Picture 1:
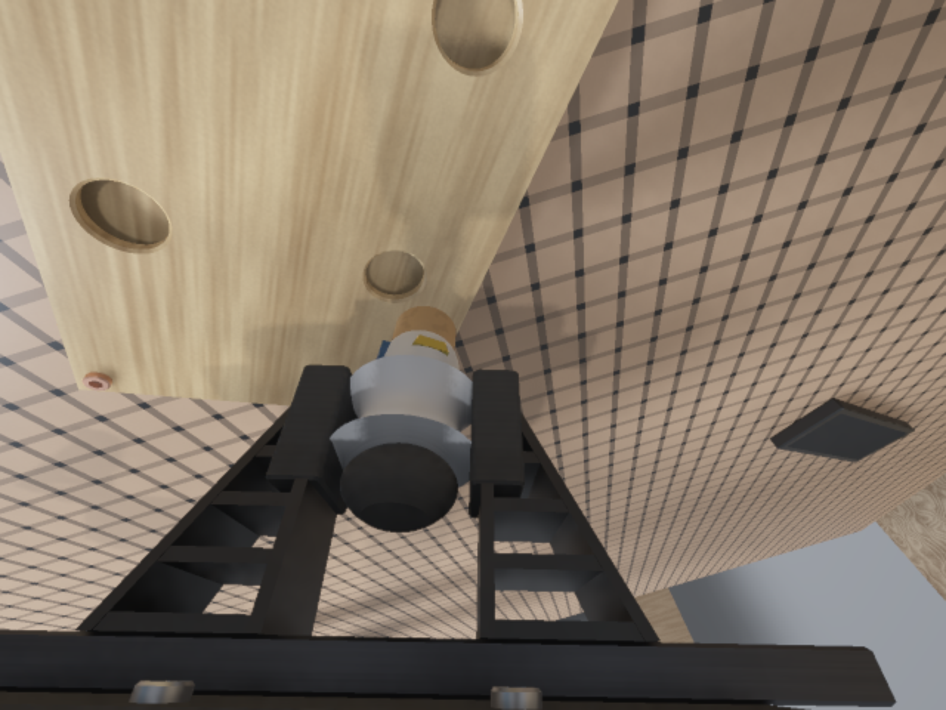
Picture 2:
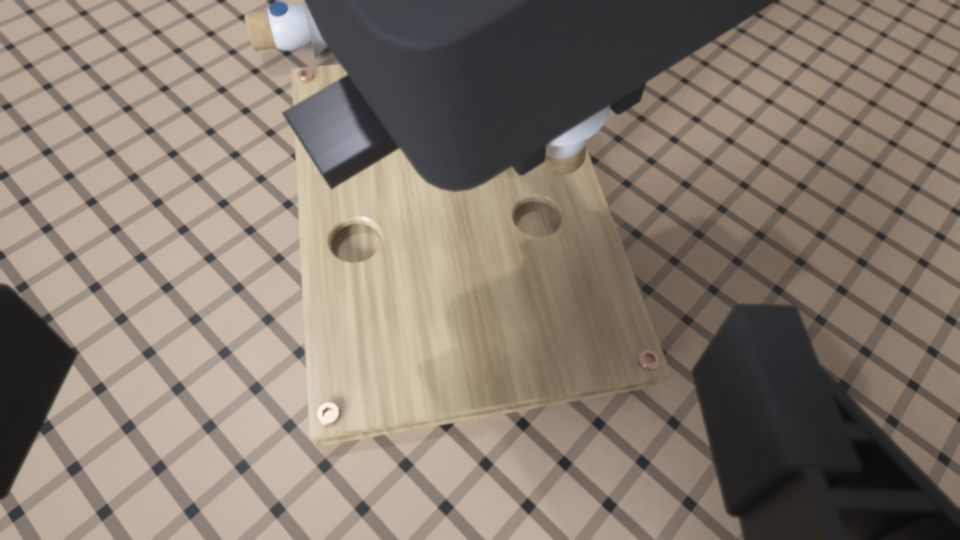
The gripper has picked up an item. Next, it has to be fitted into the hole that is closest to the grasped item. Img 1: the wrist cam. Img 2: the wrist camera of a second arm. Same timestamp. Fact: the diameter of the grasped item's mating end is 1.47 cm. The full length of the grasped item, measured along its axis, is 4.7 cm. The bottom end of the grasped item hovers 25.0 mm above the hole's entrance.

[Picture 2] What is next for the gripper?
Tilt the item's rear end 10° right and 8° farther from the camera, pivoting on its leading end. Move the item 3.0 mm left and 5.6 mm closer to the camera. Then guide it straight in.
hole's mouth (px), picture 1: (395, 277)
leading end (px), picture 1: (426, 328)
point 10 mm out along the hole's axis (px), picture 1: (397, 299)
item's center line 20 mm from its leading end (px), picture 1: (416, 390)
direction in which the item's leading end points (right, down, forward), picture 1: [0.01, -0.68, 0.73]
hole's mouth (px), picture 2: (537, 215)
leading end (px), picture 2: (561, 156)
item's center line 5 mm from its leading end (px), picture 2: (561, 146)
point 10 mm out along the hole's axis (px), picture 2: (541, 197)
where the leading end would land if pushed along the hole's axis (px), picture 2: (549, 204)
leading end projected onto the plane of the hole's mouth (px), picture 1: (416, 271)
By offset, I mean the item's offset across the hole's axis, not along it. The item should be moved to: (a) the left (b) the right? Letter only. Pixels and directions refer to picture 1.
a
